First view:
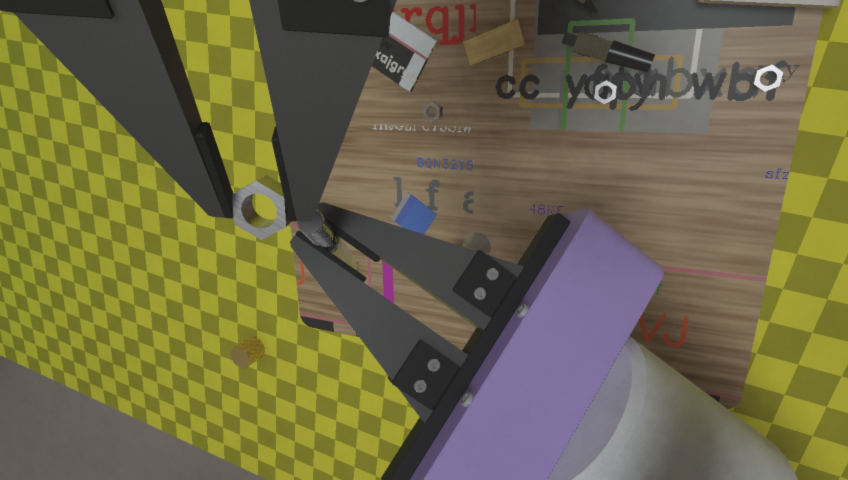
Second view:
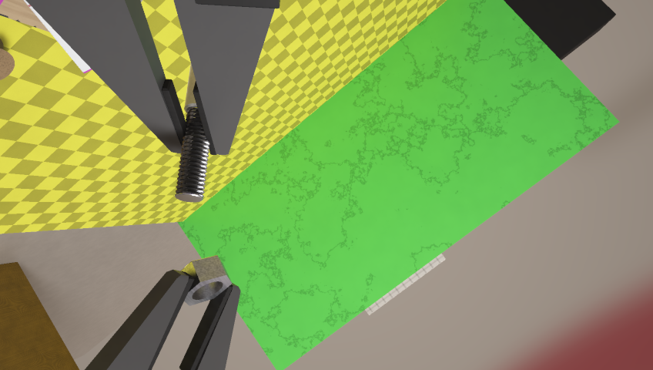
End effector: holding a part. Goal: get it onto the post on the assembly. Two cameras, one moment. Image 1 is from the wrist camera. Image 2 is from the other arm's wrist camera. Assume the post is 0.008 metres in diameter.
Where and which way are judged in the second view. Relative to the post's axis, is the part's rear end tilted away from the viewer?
no
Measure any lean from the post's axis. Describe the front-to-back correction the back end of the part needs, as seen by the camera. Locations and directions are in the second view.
Leaning away from the camera
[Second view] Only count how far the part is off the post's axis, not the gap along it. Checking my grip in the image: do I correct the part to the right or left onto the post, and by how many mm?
Left, 5.0 mm
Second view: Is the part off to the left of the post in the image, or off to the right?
It's off to the right.
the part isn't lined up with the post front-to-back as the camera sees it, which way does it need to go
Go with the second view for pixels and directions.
forward, toward the camera
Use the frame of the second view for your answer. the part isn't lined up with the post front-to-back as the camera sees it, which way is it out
back, away from the camera
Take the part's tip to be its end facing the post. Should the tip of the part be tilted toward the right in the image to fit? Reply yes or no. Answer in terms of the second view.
yes
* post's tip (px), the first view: (310, 221)
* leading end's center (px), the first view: (269, 203)
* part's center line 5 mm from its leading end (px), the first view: (261, 208)
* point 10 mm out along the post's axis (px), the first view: (303, 212)
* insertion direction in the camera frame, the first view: [-0.02, 0.20, 0.98]
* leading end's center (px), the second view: (199, 270)
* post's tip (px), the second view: (189, 198)
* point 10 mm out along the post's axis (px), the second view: (184, 232)
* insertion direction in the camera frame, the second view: [0.01, -0.94, 0.34]
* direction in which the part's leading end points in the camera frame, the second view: [-0.50, -0.74, 0.46]
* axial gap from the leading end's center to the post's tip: 19.4 mm
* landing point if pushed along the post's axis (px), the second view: (206, 204)
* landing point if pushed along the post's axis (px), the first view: (287, 221)
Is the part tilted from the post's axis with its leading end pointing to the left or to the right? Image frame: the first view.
right
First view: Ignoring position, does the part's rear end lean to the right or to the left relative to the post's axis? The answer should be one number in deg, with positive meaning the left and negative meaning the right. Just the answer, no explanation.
5
